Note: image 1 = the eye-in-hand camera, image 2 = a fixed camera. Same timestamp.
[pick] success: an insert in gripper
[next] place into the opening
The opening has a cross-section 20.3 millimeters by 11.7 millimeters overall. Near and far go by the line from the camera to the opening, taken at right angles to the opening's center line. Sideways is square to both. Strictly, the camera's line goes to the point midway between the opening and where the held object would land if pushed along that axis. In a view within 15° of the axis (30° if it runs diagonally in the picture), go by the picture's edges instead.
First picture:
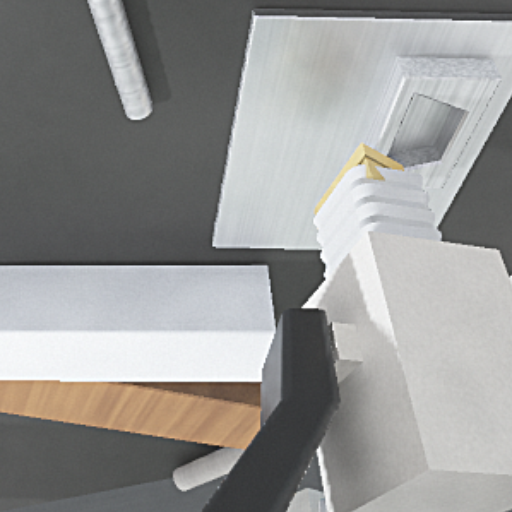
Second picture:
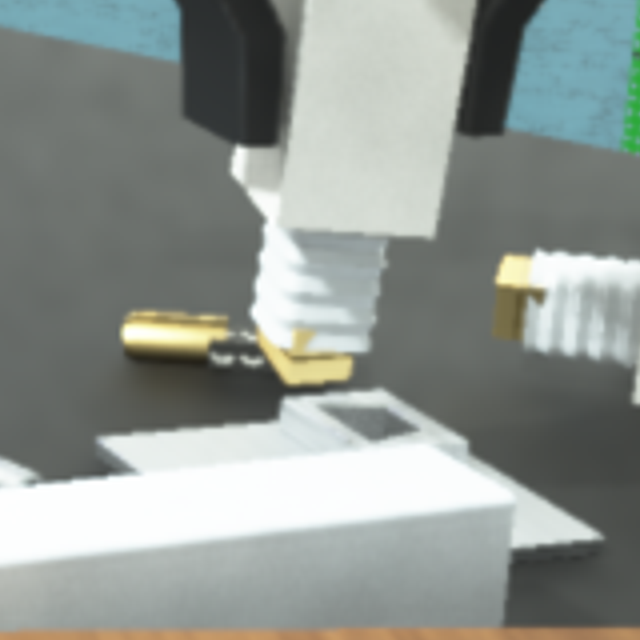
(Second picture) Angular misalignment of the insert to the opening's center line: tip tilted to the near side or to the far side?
Far side
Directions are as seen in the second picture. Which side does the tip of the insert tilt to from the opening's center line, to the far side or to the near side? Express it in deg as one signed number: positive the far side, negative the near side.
3
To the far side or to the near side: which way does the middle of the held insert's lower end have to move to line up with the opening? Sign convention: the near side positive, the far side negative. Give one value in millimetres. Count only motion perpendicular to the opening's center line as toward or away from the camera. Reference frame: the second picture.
-9.3
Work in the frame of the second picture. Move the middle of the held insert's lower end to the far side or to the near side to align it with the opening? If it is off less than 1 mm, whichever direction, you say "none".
Far side
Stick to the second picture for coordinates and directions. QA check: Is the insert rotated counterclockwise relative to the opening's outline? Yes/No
No
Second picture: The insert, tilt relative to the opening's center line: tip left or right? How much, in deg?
4 degrees left
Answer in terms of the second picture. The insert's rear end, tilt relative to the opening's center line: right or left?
Right
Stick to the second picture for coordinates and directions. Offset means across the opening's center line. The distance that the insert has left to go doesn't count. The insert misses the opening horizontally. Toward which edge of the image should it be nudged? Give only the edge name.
right
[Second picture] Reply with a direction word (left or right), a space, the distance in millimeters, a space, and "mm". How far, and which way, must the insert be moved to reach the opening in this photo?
right 11.8 mm
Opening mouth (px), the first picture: (425, 138)
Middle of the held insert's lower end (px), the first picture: (360, 180)
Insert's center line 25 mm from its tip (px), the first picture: (387, 279)
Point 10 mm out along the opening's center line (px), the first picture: (436, 170)
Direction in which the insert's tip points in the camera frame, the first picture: [-0.02, -0.87, 0.50]
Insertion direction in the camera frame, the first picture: [0.03, -0.83, 0.56]
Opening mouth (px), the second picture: (374, 419)
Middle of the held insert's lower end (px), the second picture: (304, 364)
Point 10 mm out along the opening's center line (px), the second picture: (379, 359)
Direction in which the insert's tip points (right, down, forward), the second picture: [-0.13, 0.90, 0.41]
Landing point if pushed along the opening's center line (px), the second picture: (299, 430)
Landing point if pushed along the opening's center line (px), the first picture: (351, 144)
